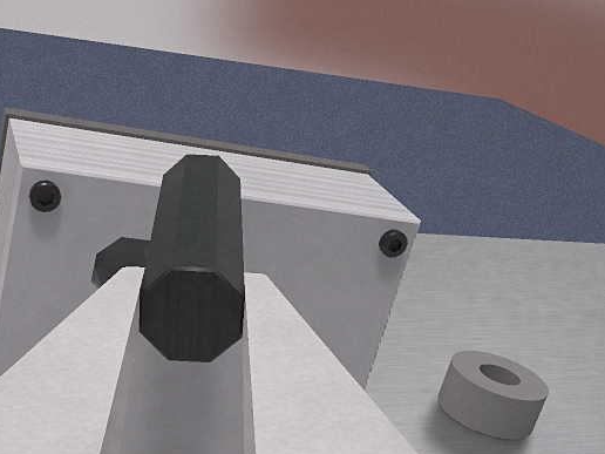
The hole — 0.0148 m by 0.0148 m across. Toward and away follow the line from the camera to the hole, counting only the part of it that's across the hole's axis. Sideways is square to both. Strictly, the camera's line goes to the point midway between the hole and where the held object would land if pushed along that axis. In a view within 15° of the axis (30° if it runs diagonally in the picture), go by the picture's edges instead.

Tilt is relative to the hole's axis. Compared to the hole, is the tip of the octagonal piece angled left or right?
Right.
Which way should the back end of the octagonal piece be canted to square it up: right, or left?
It should be canted right.
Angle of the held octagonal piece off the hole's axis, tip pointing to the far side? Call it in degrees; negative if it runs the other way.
9
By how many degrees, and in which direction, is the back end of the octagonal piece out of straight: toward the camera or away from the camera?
9°, toward the camera
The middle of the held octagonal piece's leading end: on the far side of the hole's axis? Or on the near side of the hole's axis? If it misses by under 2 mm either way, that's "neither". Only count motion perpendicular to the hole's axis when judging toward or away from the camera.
Near side
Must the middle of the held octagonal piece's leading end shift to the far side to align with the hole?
Yes
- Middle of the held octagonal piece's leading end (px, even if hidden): (201, 191)
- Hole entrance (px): (128, 271)
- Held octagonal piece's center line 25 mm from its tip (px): (197, 237)
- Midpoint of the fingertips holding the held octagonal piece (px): (193, 281)
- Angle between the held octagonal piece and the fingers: 0 degrees
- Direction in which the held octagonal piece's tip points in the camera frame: [0.04, -0.41, 0.91]
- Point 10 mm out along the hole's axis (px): (137, 293)
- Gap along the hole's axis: 9.5 mm
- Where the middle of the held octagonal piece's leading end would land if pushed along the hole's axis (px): (189, 174)
